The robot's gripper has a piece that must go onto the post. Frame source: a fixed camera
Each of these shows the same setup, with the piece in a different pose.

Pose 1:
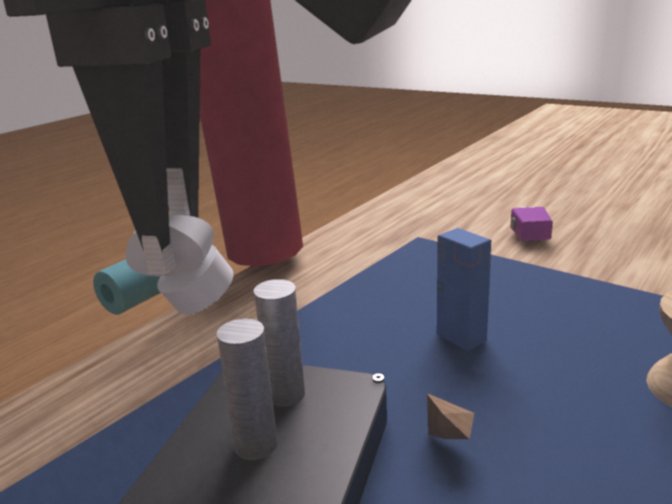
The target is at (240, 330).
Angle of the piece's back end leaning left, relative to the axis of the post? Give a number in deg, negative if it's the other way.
26.1
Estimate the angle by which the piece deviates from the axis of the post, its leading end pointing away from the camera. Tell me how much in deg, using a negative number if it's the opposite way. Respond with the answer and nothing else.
5.0
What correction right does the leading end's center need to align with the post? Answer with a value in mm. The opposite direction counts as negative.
12.0
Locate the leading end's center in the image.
(204, 289)
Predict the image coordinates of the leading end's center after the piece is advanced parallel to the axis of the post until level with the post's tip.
(210, 325)

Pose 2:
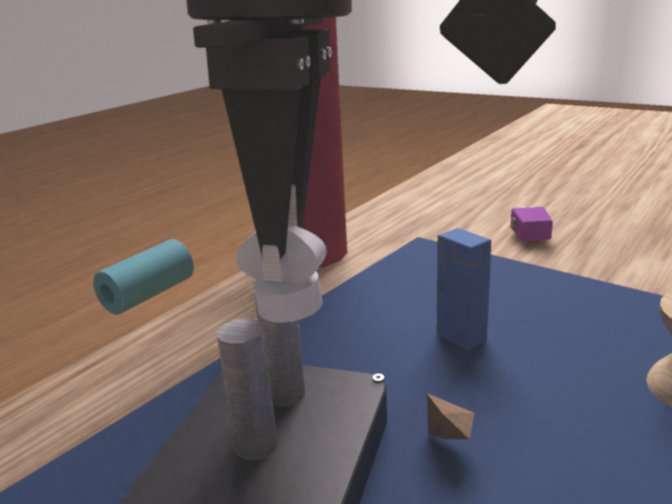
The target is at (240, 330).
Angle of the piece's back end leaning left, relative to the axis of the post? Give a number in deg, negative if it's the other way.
4.4
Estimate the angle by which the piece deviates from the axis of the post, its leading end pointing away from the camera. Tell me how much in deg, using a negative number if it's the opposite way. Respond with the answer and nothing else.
-1.9
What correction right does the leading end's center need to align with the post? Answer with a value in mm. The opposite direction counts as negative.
-22.7
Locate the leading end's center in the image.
(290, 306)
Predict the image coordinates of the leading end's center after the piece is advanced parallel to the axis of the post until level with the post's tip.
(291, 311)

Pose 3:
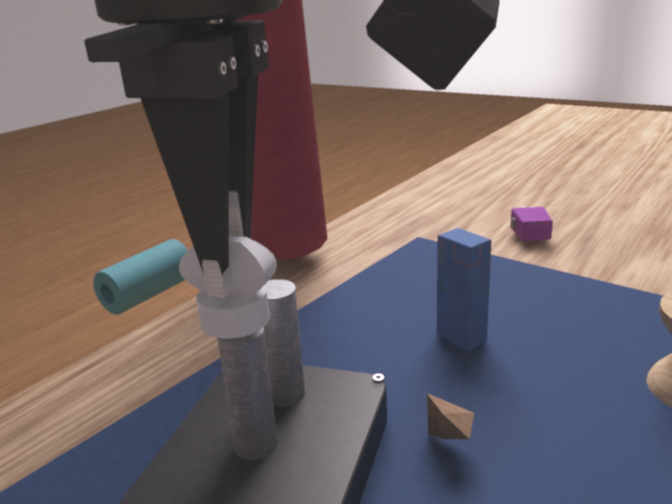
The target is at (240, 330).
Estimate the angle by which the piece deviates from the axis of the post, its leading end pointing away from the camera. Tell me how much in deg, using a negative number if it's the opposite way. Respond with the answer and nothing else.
-1.3
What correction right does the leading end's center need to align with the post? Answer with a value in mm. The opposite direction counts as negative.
1.4
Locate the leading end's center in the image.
(235, 321)
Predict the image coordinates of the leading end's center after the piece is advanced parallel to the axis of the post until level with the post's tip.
(237, 334)

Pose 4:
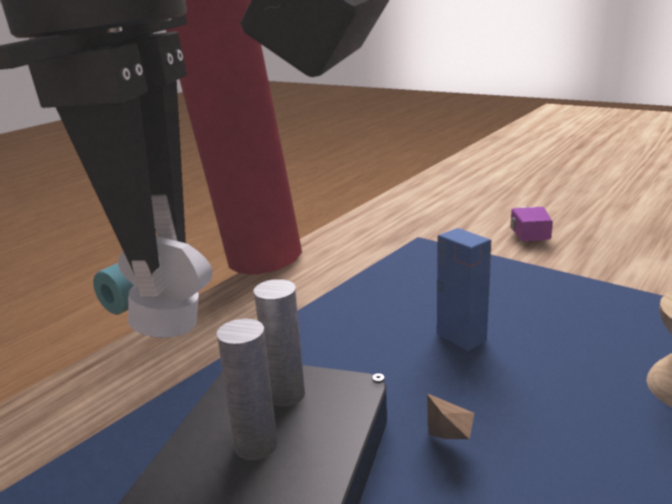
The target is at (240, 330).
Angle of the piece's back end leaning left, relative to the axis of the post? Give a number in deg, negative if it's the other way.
-12.0
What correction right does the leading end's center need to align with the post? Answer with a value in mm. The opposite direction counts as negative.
31.1
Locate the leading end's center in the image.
(162, 320)
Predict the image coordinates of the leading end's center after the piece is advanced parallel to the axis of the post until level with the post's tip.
(164, 328)

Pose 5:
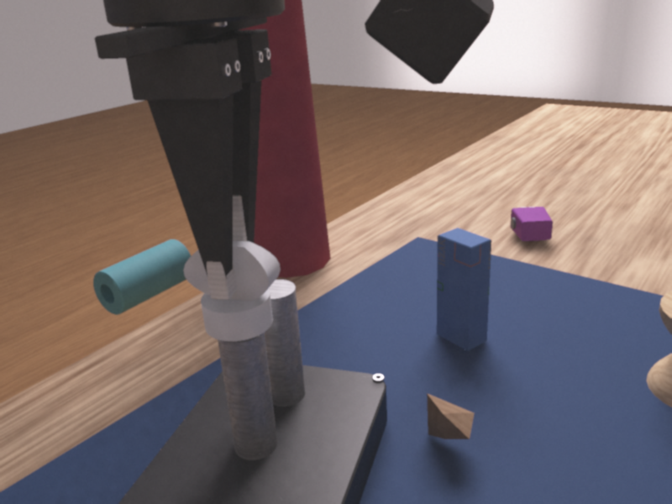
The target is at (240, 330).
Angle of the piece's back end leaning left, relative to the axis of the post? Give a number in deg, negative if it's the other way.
0.0
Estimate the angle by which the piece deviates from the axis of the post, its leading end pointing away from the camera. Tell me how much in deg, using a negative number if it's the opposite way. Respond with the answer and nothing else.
0.0
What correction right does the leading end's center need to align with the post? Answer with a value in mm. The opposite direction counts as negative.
0.0
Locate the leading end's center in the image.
(239, 323)
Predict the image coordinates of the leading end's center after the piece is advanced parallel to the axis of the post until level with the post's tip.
(240, 330)

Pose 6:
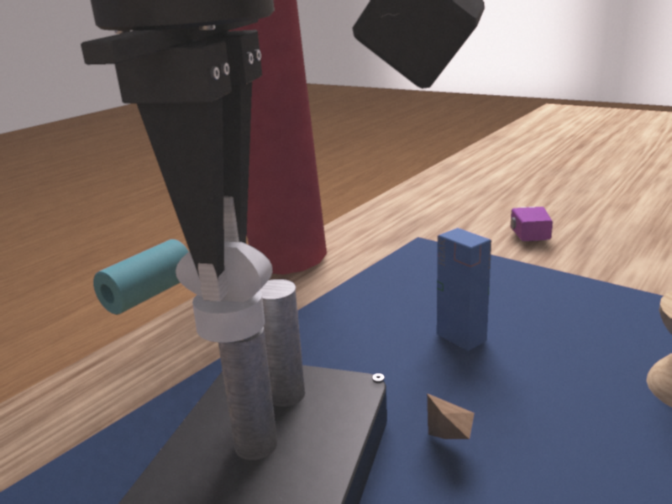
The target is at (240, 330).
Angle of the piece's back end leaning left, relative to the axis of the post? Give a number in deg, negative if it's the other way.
-1.0
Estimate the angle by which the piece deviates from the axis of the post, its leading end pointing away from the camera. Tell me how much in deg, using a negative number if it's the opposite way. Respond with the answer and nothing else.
-2.1
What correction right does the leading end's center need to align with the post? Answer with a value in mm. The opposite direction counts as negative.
3.6
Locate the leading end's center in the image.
(230, 325)
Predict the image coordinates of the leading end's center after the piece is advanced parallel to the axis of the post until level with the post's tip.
(231, 332)
